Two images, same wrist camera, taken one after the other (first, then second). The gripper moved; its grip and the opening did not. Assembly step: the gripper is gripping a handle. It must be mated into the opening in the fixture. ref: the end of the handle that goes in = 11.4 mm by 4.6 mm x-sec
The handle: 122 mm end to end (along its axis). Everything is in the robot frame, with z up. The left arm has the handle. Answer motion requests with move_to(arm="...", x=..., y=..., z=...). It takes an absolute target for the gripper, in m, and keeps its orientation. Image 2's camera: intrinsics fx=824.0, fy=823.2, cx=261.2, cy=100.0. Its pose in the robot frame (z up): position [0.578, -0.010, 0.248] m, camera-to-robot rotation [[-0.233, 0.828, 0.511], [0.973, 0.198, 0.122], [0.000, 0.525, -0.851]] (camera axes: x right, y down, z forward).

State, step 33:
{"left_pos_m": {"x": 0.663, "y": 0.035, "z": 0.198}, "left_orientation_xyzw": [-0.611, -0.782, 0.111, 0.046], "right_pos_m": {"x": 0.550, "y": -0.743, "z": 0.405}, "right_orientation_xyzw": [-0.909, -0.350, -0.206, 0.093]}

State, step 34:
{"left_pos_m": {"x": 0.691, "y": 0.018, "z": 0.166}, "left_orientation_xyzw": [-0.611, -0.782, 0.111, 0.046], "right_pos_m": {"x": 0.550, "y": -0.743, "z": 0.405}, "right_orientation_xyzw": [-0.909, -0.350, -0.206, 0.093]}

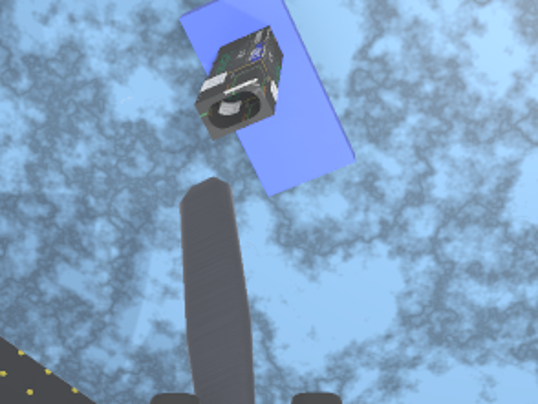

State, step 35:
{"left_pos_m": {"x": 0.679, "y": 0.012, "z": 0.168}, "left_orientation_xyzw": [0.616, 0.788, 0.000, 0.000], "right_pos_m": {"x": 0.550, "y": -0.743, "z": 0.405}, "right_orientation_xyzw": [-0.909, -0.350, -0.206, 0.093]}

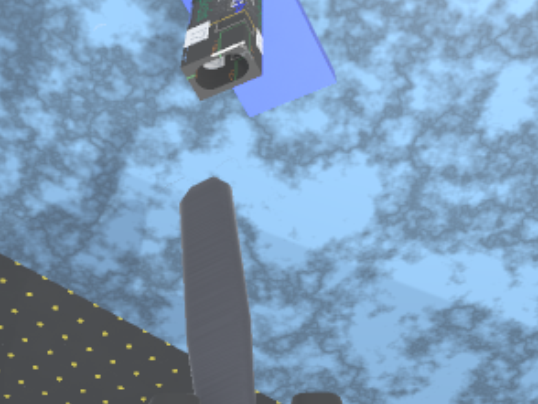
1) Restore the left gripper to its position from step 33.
move_to(arm="left", x=0.663, y=0.035, z=0.198)
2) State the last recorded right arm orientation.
[-0.909, -0.350, -0.206, 0.093]
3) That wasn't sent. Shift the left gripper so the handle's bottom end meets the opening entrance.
move_to(arm="left", x=0.678, y=0.013, z=0.122)
